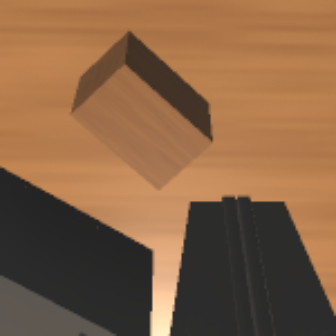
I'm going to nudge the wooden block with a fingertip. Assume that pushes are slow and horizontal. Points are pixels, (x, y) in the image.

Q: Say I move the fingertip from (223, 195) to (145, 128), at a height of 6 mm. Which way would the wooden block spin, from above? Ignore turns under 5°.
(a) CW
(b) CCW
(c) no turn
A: a
